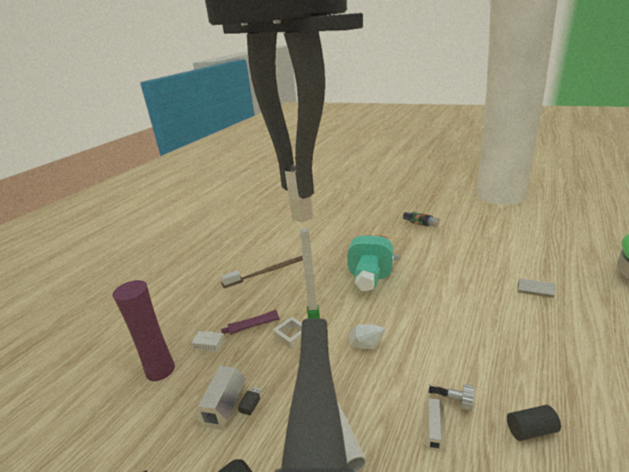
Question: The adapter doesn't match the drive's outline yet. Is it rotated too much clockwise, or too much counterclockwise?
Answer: It's rotated too much counterclockwise.
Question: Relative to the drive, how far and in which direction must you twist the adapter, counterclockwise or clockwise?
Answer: Twist it 19° clockwise.
